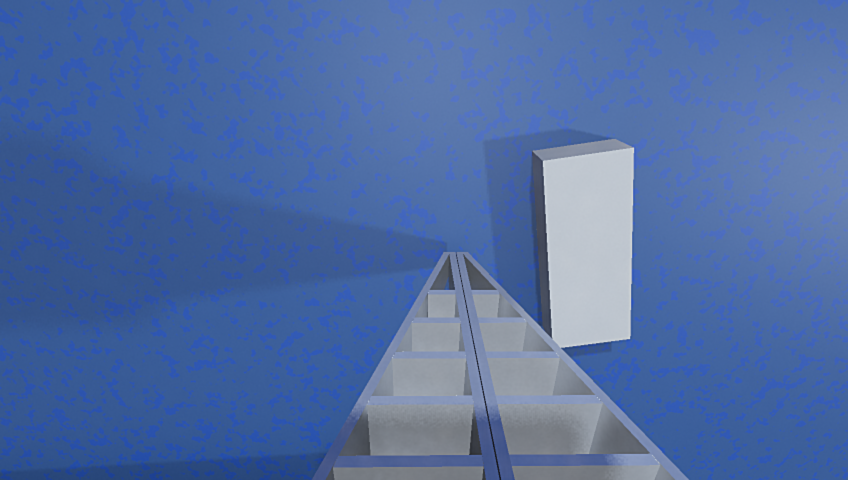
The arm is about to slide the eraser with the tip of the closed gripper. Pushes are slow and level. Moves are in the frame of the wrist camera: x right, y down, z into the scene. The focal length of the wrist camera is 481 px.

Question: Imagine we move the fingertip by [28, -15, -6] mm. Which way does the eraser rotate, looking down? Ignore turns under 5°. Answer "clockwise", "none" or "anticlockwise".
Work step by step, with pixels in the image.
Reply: The push goes from [455, 263] to [571, 203].
In the image, it goes mostly right.
The center of mass is at [582, 247].
The push's line passes above the center of mass.
Pushing right, above the center of mass, turns it clockwise.
Answer: clockwise
